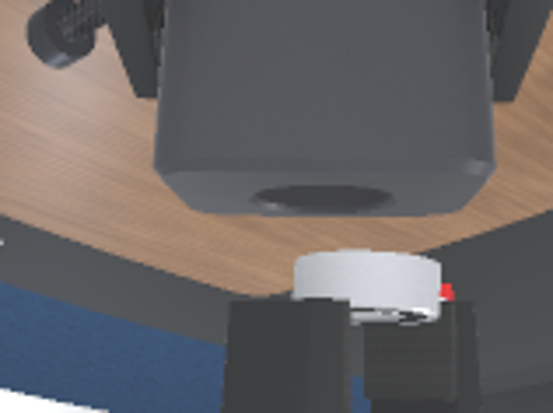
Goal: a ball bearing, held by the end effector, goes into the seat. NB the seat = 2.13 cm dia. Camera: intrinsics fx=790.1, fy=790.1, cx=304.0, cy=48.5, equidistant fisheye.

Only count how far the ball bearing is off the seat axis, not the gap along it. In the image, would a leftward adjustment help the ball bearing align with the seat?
Yes
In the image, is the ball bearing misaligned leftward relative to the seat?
No
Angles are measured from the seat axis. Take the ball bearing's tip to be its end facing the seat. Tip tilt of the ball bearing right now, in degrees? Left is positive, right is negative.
-3°
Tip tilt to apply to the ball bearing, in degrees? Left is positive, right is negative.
+3°
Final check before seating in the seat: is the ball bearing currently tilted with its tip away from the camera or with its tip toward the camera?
It is tilted with its tip 4° away from the camera.
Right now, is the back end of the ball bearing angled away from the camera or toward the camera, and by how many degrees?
Toward the camera, 4 degrees
